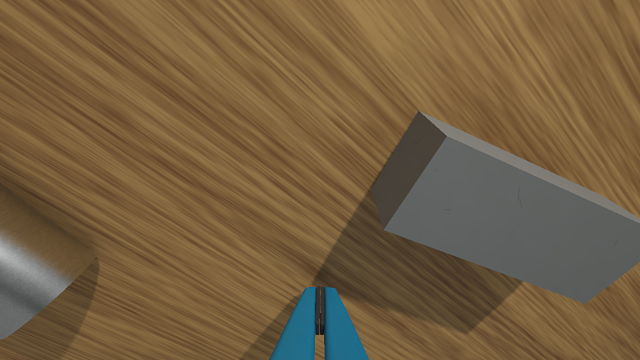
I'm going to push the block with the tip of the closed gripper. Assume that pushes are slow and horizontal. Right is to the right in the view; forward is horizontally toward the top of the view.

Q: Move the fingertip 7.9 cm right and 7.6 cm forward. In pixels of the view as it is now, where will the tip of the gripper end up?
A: [542, 146]

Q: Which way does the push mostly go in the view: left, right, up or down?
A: right

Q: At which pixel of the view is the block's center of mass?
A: [505, 210]

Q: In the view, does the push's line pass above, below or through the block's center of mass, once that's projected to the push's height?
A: Above it

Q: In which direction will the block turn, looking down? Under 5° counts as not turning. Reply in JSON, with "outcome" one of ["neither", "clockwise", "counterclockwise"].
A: {"outcome": "clockwise"}
